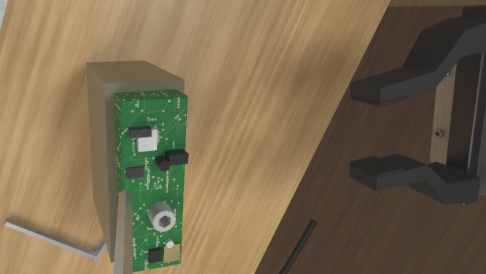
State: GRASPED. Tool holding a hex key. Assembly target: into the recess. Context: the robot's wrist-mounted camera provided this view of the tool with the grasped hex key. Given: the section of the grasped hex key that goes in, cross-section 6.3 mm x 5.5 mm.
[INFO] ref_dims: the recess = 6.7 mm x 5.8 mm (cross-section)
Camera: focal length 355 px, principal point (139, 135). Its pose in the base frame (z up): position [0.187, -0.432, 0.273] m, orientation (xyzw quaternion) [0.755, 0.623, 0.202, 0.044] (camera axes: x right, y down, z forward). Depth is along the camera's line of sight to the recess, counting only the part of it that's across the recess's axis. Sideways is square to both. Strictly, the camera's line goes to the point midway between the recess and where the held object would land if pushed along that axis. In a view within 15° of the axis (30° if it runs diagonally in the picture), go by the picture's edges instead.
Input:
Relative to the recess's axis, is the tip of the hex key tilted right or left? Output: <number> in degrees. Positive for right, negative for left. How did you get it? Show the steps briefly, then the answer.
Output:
Tip at (125, 195)
30 mm back along its center line: (124, 240)
If it were straight, that would be at (144, 238)
The difference has a component of 19.1 px left
At about 3.05 px/mm, that's 19.1 / 3.05 = 6.3 mm
Its back end leans asin(6.3 / 30) = 12° that way, so its tip points right
Answer: 12
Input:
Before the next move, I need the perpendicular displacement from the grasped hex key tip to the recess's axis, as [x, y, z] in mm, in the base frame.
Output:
[24.7, 17.3, 0.0]
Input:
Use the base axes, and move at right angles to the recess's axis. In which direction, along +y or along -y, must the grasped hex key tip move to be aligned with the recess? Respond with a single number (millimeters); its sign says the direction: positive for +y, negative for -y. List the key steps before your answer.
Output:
Move right ≈ 9.9 mm, along [-0.27, 0.96, 0.00]
Move to the far side ≈ 28.5 mm, along [0.96, 0.27, 0.00]
y: 9.9 × 0.96 + 28.5 × 0.27 = 17.2 mm
Answer: 17.2
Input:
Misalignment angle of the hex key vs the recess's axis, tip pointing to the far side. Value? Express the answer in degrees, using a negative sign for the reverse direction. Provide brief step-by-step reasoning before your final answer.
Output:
Tip at (125, 195)
30 mm back along its center line: (124, 240)
If it were straight, that would be at (144, 238)
The difference has a component of 7.2 px to the near side
At about 2.47 px/mm, that's 7.2 / 2.47 = 2.9 mm
Its back end leans asin(2.9 / 30) = 6° that way, so its tip points to the far side
Answer: 6
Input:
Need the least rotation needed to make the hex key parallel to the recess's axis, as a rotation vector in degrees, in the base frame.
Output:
[-13, 2, 0]
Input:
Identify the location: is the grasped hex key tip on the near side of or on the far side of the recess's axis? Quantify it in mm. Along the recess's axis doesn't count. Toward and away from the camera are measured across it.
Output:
Near side, 28.5 mm
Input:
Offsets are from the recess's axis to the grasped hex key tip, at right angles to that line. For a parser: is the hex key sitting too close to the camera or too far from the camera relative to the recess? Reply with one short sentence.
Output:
It is too close to the camera.
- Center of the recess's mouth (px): (164, 221)
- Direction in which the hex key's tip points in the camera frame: [-0.02, -0.33, 0.95]
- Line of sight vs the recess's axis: 37°
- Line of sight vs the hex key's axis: 29°
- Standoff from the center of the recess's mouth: 10.2 mm
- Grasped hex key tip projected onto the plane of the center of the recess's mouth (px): (120, 184)
